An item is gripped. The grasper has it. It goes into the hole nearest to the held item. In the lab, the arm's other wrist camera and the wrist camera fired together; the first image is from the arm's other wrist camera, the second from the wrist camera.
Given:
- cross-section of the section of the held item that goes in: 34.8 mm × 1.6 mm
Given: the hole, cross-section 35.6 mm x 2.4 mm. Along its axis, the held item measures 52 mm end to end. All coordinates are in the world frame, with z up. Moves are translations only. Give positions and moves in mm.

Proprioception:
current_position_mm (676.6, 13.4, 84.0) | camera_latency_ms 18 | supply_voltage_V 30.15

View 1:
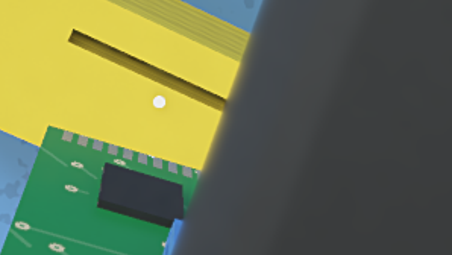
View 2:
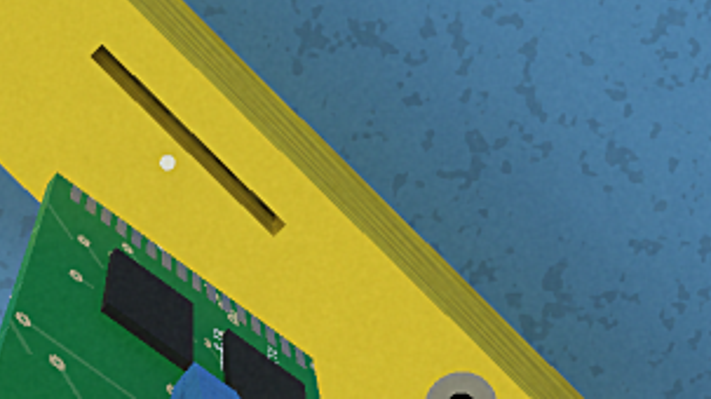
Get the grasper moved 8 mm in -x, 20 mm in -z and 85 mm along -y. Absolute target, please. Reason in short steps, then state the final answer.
Now at (676.6, 13.4, 84.0)
Move by (-8.0, -85.0, -20.0)
x: 676.6 - 8.0 = 668.6
y: 13.4 - 85.0 = -71.6
z: 84.0 - 20.0 = 64.0
So: (668.6, -71.6, 64.0)
